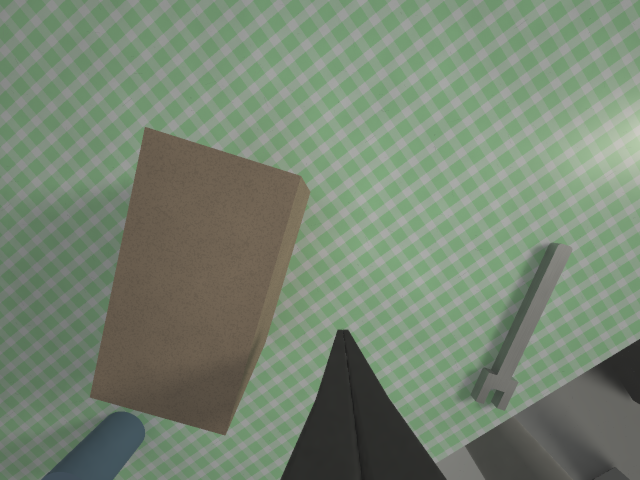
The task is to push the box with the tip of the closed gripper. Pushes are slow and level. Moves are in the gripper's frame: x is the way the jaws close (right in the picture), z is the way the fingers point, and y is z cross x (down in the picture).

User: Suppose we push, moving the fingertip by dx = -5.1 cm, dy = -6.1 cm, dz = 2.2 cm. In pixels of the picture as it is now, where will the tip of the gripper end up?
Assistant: [247, 226]

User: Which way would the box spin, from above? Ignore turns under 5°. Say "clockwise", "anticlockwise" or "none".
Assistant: anticlockwise
